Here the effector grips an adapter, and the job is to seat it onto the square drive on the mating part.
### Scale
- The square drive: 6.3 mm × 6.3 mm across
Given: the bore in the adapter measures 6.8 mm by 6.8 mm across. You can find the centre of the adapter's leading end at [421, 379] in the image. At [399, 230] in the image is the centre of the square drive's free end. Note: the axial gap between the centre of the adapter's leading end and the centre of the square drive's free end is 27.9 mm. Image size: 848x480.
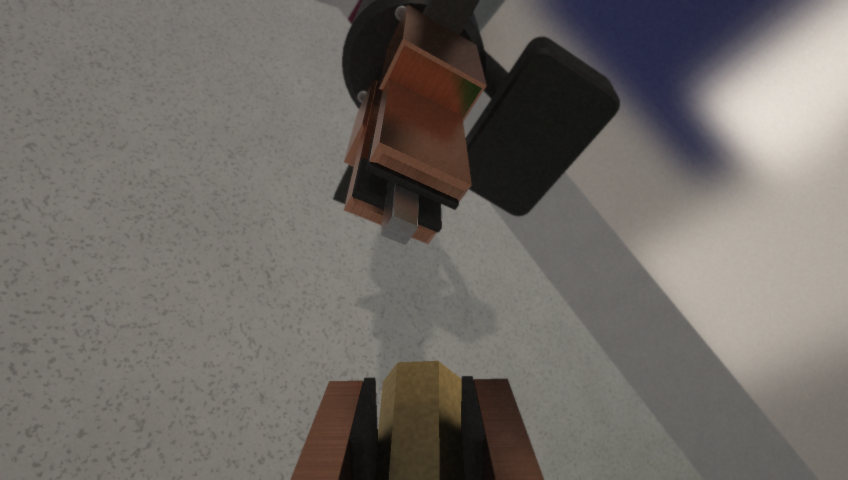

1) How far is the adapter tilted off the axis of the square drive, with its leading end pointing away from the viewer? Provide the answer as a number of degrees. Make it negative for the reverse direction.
-1.5

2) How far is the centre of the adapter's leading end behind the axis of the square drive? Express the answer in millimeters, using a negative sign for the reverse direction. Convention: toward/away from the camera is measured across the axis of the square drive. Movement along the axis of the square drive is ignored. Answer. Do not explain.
13.5

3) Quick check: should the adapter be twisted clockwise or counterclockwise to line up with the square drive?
clockwise

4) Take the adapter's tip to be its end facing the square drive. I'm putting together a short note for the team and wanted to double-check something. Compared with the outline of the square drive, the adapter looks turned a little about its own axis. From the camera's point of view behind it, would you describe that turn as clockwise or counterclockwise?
Counterclockwise

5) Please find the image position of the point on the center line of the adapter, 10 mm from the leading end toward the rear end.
[420, 431]

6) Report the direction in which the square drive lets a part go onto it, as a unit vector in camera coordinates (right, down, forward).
[0.01, -0.66, 0.75]

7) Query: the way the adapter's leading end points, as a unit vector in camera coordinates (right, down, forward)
[0.02, -0.68, 0.73]

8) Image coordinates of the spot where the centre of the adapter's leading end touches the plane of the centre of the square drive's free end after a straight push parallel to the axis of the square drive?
[423, 274]
